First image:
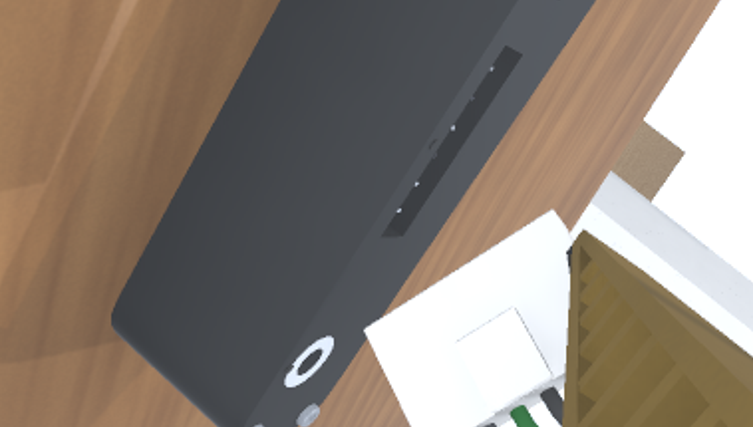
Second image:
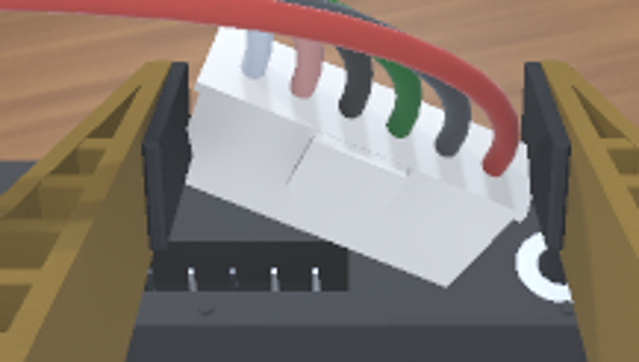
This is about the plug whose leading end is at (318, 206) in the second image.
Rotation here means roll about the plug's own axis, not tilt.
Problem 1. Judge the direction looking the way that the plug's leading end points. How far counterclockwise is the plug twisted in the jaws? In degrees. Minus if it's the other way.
-16.4
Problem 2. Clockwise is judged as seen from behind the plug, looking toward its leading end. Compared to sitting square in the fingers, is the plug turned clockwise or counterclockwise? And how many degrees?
clockwise, 16.4°
